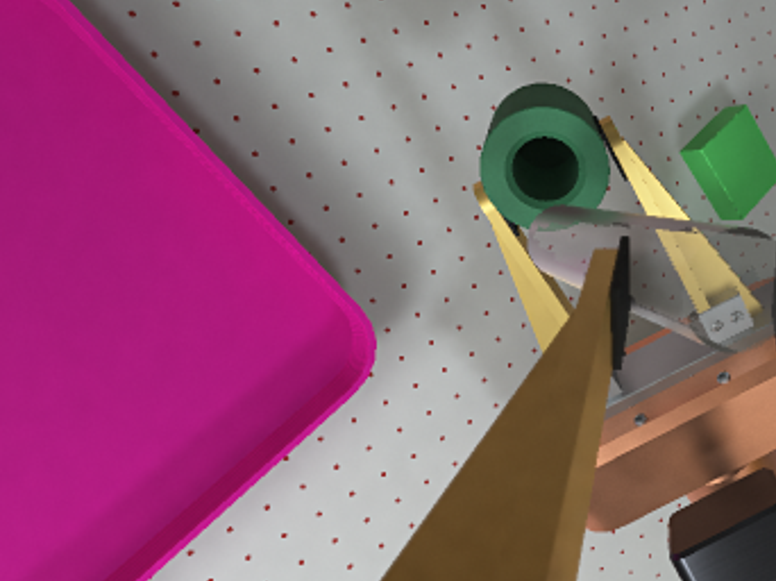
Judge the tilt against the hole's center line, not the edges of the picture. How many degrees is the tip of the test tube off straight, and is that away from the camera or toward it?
14°, away from the camera
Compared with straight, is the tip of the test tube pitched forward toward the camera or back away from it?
The tip is pitched back away from the camera.
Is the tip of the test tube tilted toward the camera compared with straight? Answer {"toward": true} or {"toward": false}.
{"toward": false}
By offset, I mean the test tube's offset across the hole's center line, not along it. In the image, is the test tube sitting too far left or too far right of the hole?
Right
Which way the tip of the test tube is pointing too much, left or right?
It points too much to the left.
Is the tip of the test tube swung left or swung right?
It's swung left.
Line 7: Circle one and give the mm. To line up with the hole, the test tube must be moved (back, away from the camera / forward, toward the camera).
Forward, toward the camera, 10 mm
